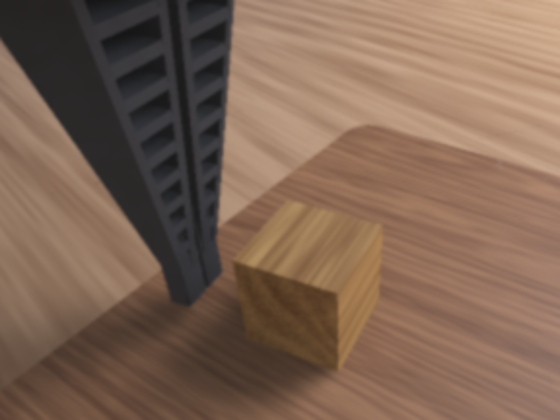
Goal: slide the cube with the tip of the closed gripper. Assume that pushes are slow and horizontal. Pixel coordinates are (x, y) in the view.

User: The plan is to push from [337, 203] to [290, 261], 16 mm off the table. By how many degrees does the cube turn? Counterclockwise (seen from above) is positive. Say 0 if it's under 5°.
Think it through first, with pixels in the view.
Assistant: In the view, it goes mostly down.
The center of mass is at [312, 283].
The push's line passes left of the center of mass.
Pushing down, left of the center of mass, turns it counterclockwise.
Answer: 29
